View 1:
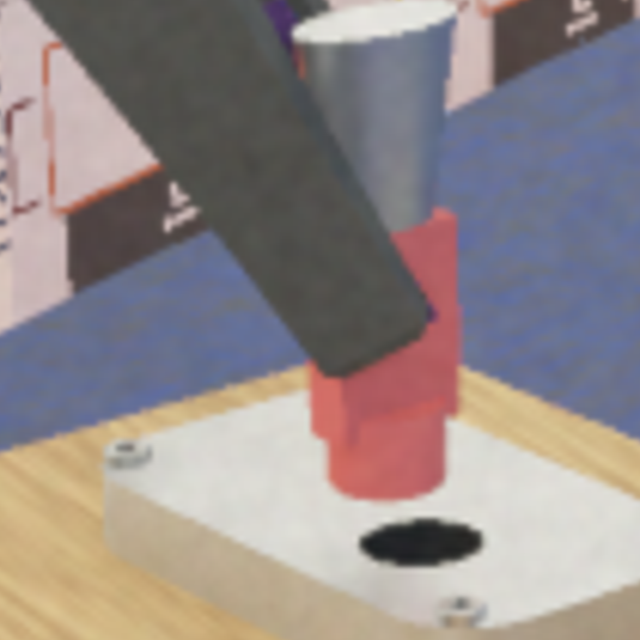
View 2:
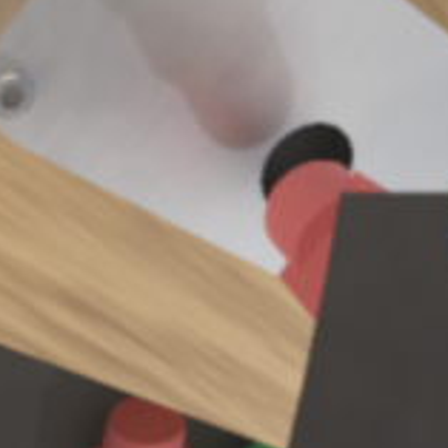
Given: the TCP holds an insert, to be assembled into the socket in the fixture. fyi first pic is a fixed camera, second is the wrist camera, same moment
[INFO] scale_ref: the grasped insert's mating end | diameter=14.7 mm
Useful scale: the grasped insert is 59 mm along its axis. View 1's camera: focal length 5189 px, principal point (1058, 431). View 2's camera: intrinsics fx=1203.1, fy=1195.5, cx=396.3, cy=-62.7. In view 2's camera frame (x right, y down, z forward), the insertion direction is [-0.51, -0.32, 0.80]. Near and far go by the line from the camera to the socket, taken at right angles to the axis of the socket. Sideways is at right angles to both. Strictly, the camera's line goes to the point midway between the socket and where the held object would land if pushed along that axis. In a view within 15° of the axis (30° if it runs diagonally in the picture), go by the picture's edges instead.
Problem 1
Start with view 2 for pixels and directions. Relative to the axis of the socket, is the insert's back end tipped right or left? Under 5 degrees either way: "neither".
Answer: neither
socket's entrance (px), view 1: (421, 542)
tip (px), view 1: (387, 480)
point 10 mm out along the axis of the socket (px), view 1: (419, 467)
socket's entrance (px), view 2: (308, 169)
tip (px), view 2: (308, 204)
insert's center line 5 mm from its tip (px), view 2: (325, 222)
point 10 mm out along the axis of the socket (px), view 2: (339, 202)
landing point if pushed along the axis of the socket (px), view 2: (283, 177)
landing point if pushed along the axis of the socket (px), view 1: (389, 542)
